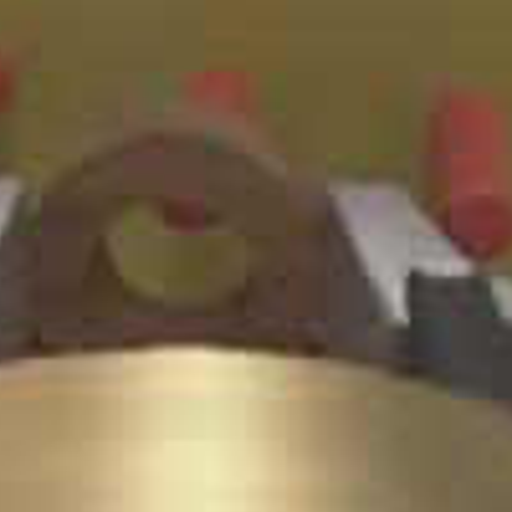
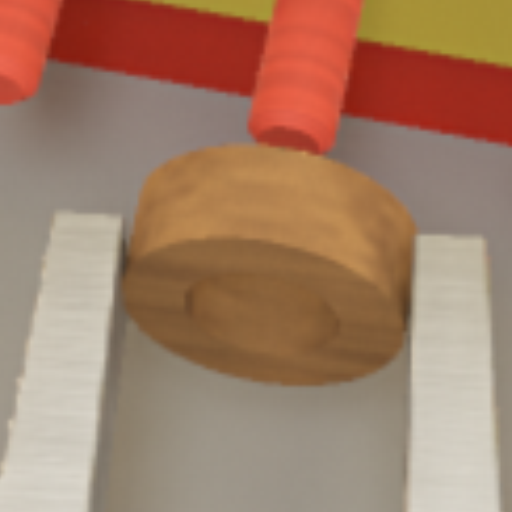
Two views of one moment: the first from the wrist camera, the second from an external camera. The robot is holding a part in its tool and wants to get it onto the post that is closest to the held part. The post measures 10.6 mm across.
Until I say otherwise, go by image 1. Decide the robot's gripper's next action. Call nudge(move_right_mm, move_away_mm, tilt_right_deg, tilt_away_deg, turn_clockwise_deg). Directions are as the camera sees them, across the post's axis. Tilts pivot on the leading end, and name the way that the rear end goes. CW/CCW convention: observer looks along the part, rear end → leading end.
nudge(-0.9, -0.8, -2, 1, 0)
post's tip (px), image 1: (187, 196)
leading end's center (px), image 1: (182, 235)
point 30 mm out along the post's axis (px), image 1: (153, 298)
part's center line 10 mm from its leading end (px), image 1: (174, 269)
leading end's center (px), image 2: (278, 221)
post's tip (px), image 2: (288, 143)
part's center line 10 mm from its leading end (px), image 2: (265, 294)
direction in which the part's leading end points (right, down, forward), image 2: [0.22, -0.79, 0.58]
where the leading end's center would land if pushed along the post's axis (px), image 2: (293, 149)
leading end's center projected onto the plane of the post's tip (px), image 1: (192, 204)
